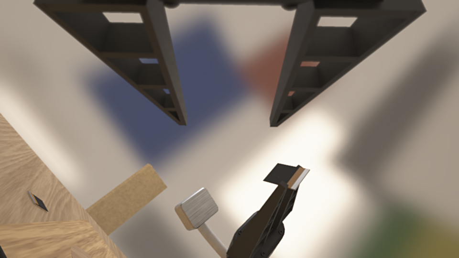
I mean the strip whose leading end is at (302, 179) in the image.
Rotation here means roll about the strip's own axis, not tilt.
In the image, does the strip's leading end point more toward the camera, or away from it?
toward
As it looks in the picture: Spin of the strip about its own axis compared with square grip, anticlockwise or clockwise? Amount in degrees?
anticlockwise, 12°
